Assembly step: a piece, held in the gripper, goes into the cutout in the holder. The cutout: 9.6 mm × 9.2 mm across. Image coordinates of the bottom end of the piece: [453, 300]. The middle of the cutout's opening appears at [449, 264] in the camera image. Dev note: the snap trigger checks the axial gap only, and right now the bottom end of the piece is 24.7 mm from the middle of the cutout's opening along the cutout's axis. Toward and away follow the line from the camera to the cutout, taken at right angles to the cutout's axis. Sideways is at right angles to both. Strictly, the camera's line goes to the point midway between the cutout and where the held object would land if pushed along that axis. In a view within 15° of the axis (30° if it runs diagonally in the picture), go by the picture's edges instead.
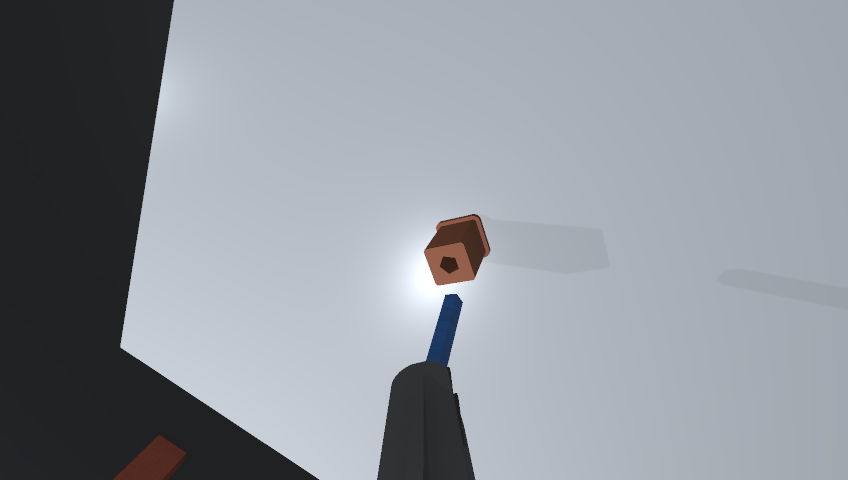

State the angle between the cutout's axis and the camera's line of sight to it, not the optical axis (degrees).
32°
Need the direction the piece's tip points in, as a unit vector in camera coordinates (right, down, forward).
[0.24, -0.57, 0.79]
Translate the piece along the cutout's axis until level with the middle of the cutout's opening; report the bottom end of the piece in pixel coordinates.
[465, 272]
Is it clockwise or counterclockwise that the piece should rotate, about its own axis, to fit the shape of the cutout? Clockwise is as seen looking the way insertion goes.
clockwise
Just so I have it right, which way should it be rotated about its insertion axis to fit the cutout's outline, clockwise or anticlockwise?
Clockwise
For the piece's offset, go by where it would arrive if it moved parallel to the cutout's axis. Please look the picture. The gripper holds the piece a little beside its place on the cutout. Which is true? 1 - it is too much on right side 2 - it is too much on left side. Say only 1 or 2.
1
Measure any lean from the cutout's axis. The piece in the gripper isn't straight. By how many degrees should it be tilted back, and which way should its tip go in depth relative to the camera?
8°, tip away from the camera
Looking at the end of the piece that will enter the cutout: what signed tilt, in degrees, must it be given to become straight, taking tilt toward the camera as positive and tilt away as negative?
-8°
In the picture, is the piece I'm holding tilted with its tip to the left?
Yes
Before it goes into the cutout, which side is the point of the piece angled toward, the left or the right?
It's angled toward the left.
